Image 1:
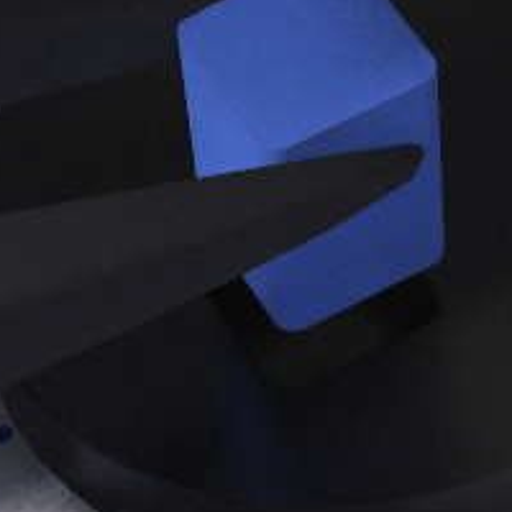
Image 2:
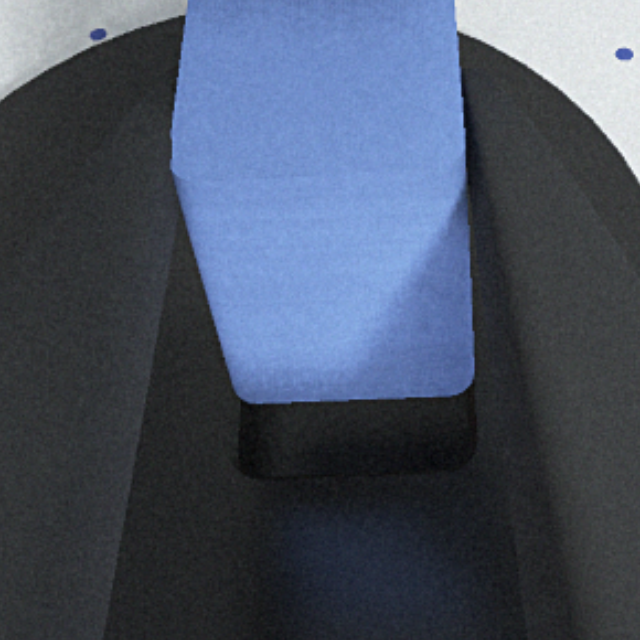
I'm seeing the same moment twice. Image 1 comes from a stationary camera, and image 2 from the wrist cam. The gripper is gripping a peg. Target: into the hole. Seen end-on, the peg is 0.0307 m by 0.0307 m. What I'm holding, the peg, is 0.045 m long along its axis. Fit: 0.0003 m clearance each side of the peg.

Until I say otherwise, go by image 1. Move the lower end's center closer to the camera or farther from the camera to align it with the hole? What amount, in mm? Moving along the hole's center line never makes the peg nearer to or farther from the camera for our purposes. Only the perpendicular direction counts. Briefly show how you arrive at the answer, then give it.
Image 1: lower end at [322, 230], hole at [317, 285]
Image 2: lower end at [352, 293], hole at [352, 362]
Let g be the gap along the axis, d the offset away from image 1's camera, and s the offset to the right in image 1
s ≈ 1.7 mm
In image 1 it looks 8.7 mm out along the axis: 0.6 g + 0.8 d = 8.7
In image 2 it looks 1.5 mm across the axis (right is positive): -0.83 d + 0.56 s = 1.5
Solving: g = 15.4 mm, d = -0.7 mm
Answer: Farther, 0.7 mm
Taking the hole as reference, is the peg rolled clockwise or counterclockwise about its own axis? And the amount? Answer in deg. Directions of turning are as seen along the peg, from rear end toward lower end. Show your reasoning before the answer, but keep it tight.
Across its lower end, its midline runs from [239, 271] to [403, 190]
Matched to the hole, that would run from [239, 271] to [403, 190]
So it's rolled about 0°
Answer: 0°
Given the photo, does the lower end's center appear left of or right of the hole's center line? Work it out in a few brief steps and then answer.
Lower end at [322, 230], hole at [317, 285]
Gap along the axis ≈ 15.5 mm
Pushed straight in, it lands at [327, 287]
Its miss has a component of 10.0 px right
Scale that way ≈ 6.05 px/mm
Offset = 10.0 / 6.05 = 1.7 mm
Answer: Right
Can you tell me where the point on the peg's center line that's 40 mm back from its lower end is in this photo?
[308, 70]
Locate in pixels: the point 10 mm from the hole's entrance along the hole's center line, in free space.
[313, 248]
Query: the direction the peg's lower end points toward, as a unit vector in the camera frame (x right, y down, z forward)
[0.04, 0.67, 0.74]
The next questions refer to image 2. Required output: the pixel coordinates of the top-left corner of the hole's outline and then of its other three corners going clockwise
[248, 272], [459, 263], [471, 465], [234, 473]
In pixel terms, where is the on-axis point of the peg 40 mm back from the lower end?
[322, 95]
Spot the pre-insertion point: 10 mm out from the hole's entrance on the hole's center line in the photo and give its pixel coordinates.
[346, 324]
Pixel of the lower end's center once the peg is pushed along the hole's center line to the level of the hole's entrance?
[362, 354]
